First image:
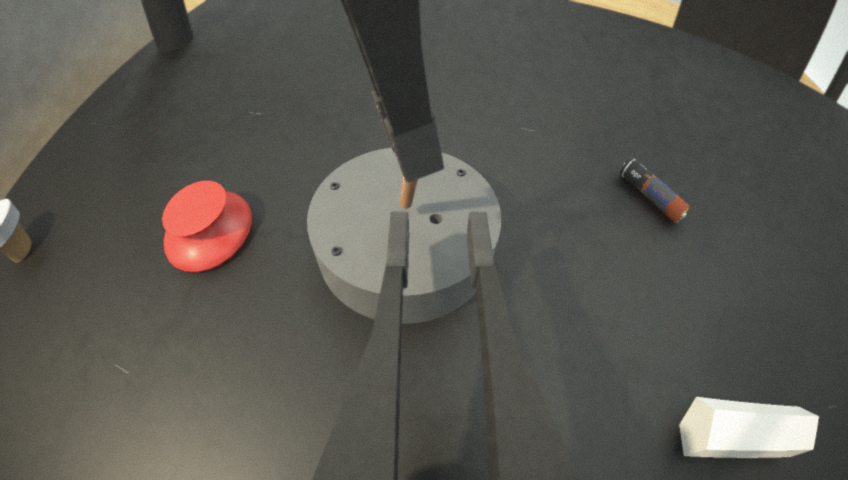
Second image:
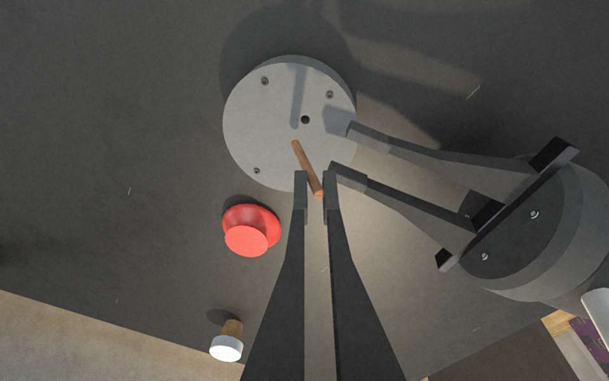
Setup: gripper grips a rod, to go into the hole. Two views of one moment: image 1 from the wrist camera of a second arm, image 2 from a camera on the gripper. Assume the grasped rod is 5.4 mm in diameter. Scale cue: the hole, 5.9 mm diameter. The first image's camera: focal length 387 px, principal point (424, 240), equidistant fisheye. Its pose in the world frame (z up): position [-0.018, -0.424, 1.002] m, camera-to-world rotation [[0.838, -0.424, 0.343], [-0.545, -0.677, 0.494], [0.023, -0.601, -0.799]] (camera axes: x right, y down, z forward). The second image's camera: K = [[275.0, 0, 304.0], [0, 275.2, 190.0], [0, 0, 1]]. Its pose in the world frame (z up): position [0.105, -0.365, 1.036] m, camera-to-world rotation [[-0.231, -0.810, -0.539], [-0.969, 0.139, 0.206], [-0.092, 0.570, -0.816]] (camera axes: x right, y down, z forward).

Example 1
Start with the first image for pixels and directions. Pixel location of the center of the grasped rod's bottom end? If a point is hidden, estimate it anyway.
(405, 203)
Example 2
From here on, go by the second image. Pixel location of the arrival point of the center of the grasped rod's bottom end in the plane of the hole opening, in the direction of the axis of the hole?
(296, 137)
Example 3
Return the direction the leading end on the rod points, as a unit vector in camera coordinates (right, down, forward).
[-0.23, -0.56, 0.80]
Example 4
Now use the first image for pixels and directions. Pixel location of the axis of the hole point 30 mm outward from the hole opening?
(439, 168)
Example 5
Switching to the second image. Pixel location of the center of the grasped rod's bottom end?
(294, 143)
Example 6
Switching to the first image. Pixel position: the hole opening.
(435, 218)
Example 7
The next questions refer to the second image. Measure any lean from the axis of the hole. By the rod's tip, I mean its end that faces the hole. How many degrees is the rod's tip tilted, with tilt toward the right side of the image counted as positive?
-18.0°
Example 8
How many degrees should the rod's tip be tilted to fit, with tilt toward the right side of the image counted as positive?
18.0°
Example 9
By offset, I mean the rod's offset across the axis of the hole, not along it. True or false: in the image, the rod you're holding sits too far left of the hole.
True
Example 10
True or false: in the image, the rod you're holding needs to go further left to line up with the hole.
False
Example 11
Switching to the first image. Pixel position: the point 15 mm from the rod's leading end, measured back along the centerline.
(408, 187)
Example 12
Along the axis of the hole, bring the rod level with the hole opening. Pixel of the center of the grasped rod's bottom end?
(406, 216)
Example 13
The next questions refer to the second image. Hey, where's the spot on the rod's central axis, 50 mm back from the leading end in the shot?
(316, 187)
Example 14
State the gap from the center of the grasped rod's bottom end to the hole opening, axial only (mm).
8.5 mm
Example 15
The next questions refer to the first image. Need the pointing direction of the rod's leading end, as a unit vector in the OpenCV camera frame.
[-0.13, 0.33, 0.94]
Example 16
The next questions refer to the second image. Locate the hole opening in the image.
(305, 119)
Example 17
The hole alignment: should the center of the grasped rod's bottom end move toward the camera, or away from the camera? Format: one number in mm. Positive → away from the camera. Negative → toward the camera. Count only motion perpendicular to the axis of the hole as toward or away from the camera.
-13.0
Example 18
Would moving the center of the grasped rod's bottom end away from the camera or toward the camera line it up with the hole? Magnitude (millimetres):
Toward, 13.0 mm
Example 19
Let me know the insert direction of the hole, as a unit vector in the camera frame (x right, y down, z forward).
[0.09, -0.57, 0.82]
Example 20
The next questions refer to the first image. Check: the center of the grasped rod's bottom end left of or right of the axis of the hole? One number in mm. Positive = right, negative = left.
-13.2
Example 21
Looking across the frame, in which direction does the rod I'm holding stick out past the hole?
To the left.
